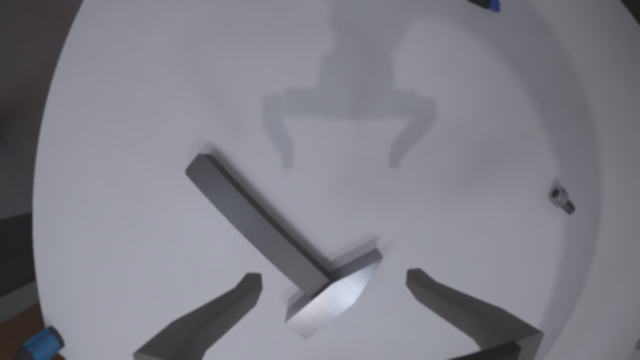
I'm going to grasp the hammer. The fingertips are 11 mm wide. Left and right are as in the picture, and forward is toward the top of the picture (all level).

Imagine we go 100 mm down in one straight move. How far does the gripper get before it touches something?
About 96 mm
